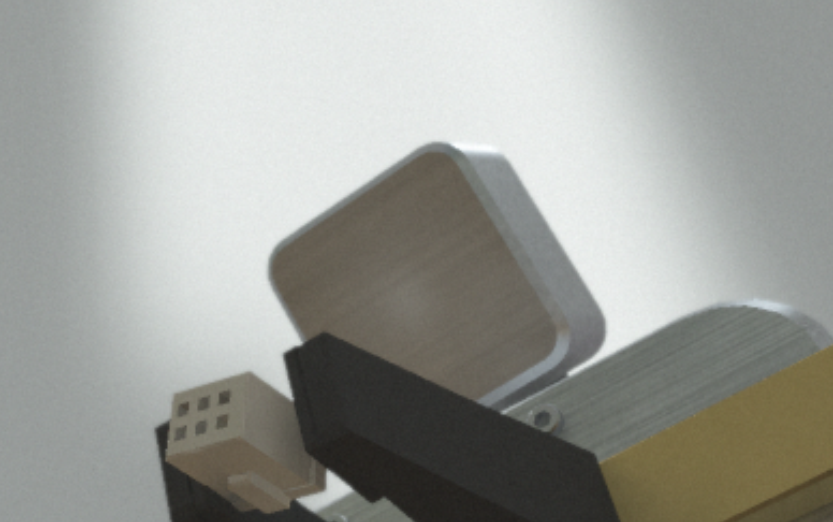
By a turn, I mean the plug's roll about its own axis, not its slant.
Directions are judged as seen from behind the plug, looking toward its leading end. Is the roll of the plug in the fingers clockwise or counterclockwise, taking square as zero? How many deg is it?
counterclockwise, 18 deg
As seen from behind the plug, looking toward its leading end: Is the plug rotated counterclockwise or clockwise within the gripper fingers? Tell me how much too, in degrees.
counterclockwise, 18 deg
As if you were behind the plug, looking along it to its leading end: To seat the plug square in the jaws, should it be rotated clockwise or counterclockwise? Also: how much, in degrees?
clockwise, 18 deg
